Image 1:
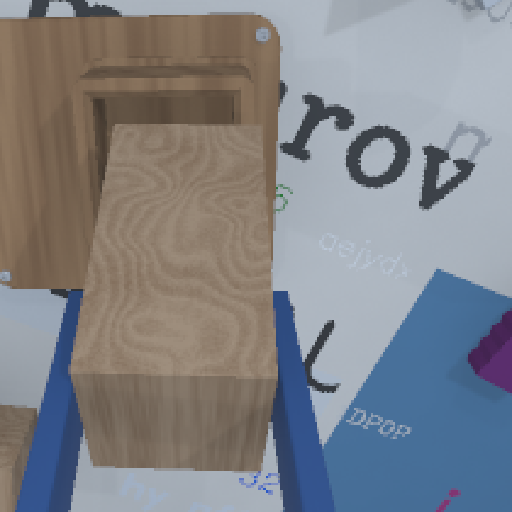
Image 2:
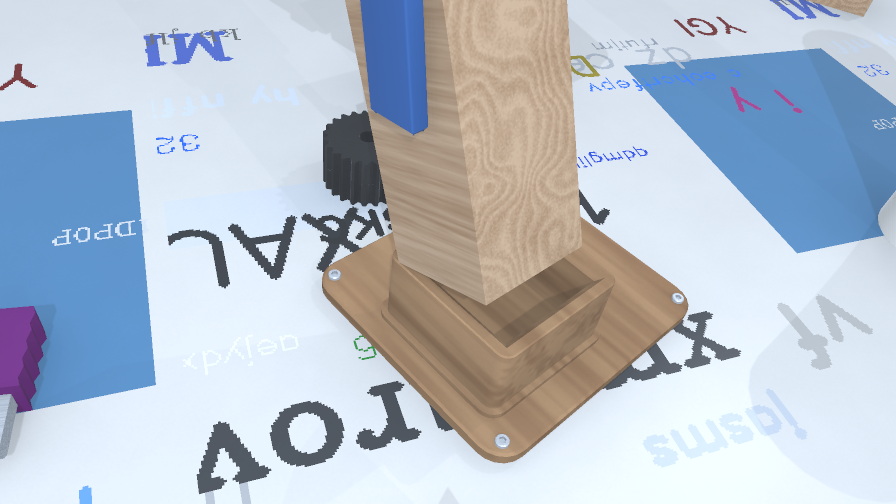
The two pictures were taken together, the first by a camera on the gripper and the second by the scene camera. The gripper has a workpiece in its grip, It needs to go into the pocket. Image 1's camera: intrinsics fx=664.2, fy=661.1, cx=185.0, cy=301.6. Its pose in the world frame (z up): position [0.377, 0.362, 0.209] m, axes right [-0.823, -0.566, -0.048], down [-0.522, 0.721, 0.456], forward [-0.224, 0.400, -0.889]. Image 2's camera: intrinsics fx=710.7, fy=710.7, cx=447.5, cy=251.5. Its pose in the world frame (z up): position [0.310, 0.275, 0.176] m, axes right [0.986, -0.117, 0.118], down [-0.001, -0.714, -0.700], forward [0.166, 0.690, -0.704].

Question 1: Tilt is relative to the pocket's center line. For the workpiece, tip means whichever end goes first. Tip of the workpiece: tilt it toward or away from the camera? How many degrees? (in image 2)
Away, 13°
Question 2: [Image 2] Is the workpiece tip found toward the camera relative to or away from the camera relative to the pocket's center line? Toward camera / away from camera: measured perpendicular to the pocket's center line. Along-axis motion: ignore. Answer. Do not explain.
Toward
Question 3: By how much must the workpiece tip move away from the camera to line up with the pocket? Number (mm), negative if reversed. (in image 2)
4.7
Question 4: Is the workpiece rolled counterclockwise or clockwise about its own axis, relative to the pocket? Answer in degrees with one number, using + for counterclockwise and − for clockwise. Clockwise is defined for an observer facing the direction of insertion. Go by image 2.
-2
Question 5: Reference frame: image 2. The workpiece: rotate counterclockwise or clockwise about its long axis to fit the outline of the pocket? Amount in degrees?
Counterclockwise, 2°
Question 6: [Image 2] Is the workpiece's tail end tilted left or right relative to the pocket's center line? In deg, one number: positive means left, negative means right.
18
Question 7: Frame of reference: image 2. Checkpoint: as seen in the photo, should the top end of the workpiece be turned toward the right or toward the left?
right
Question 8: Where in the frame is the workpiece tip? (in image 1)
x=188, y=181
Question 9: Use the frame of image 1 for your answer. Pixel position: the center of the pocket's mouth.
x=164, y=168
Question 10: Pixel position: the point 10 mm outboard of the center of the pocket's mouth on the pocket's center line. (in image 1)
x=161, y=179
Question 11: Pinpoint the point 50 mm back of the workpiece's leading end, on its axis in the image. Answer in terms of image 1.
x=180, y=329
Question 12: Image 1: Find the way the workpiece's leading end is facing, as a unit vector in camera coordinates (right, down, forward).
[0.04, -0.76, 0.65]
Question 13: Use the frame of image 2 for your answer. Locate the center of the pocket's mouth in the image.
x=505, y=266
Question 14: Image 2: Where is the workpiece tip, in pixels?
x=488, y=254
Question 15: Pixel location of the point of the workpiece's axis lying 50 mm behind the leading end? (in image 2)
x=464, y=76
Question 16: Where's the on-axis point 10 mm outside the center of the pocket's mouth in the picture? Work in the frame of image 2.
x=511, y=241
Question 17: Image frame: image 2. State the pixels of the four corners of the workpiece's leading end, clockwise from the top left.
x=398, y=262, x=491, y=213, x=582, y=246, x=486, y=305
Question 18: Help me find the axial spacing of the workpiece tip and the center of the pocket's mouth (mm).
7.6 mm
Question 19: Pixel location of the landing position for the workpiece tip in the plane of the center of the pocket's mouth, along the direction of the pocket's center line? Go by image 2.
x=484, y=273
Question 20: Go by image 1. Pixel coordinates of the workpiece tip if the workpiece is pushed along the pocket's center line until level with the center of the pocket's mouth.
x=189, y=173
